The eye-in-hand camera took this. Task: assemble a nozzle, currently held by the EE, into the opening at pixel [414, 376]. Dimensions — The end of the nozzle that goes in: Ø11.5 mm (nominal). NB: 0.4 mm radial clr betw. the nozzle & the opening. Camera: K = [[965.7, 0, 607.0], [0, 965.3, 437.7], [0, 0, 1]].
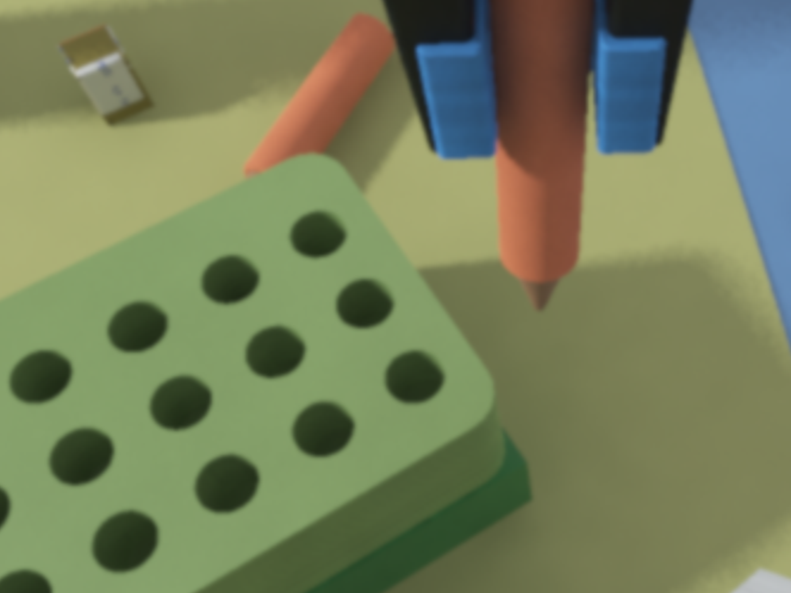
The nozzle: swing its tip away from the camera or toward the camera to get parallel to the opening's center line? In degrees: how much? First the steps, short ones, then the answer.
Tip at (539, 306)
50 mm back along its center line: (541, 105)
If it were straight, that would be at (526, 137)
The difference has a component of 32.4 px away from the camera
At about 5.16 px/mm, that's 32.4 / 5.16 = 6.3 mm
Its rear end leans asin(6.3 / 50) = 7° that way, so its tip points toward the camera
=> Away, 7°

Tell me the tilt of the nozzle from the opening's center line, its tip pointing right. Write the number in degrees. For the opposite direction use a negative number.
-4

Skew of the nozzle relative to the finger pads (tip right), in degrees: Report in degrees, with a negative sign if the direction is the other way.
-3

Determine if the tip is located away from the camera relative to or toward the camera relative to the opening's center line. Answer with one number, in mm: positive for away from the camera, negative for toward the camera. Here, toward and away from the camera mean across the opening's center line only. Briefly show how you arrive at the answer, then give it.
Tip at (539, 306), opening at (414, 376)
Gap along the axis ≈ 7.8 mm
Pushed straight in, it lands at (540, 325)
Its miss has a component of 26.4 px away from the camera
Scale that way ≈ 4.29 px/mm
Offset = 26.4 / 4.29 = 6.2 mm
=> 6.2

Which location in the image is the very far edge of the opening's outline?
(410, 350)

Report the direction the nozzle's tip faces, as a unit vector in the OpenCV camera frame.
[-0.07, 0.51, 0.86]

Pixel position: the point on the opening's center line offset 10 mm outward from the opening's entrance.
(406, 353)

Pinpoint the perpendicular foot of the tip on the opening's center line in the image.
(408, 358)
